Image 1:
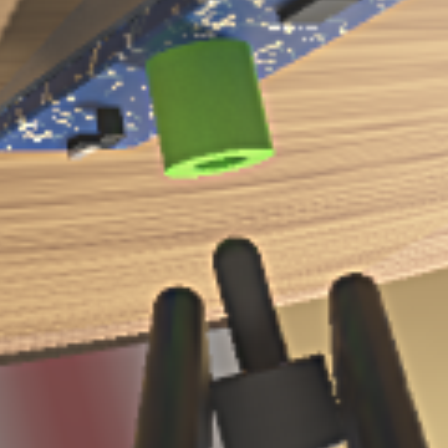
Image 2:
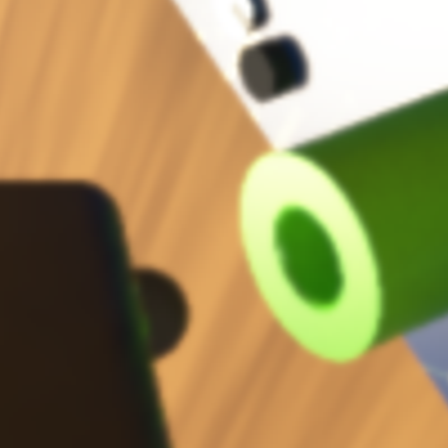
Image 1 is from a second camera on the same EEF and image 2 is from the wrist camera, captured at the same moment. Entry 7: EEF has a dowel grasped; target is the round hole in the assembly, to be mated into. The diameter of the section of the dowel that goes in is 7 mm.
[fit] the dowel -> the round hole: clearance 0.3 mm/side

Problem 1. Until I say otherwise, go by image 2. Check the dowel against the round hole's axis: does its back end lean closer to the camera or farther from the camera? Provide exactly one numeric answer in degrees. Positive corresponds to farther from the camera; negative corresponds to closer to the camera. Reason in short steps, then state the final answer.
Tip at (180, 296)
10 mm back along its center line: (63, 350)
If it were straight, that would be at (62, 345)
The difference has a component of 1.4 px farther from the camera
At about 6.11 px/mm, that's 1.4 / 6.11 = 0.2 mm
Its back end leans asin(0.2 / 10) = 1° that way, so its tip points closer to the camera
Final answer: 1

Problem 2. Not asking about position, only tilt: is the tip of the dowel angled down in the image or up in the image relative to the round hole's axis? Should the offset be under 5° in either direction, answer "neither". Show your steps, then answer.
Tip at (180, 296)
10 mm back along its center line: (63, 350)
If it were straight, that would be at (62, 345)
The difference has a component of 4.7 px down in the image
At about 14.35 px/mm, that's 4.7 / 14.35 = 0.3 mm
Its back end leans asin(0.3 / 10) = 2° that way, so its tip points up in the image
Final answer: neither
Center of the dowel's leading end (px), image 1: (230, 237)
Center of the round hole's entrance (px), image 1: (219, 163)
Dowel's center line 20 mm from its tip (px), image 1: (265, 372)
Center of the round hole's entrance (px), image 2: (307, 257)
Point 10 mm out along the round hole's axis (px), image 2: (195, 304)
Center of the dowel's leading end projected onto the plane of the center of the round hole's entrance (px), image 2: (301, 246)
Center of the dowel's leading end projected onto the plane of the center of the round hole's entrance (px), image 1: (215, 165)

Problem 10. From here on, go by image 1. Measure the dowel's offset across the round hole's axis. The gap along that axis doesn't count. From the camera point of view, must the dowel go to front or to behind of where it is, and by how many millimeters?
To front, 0.7 mm

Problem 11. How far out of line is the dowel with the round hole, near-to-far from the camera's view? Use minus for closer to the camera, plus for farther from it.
+0.7 mm
